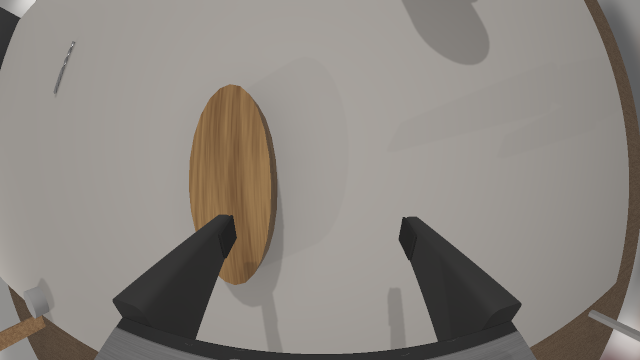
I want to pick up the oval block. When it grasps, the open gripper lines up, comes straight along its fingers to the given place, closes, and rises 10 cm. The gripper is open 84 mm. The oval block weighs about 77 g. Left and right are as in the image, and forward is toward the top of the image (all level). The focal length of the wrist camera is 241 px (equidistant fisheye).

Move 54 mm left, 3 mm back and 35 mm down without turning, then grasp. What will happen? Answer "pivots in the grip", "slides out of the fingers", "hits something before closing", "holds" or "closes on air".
holds

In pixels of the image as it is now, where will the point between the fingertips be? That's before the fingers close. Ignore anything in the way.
(235, 220)
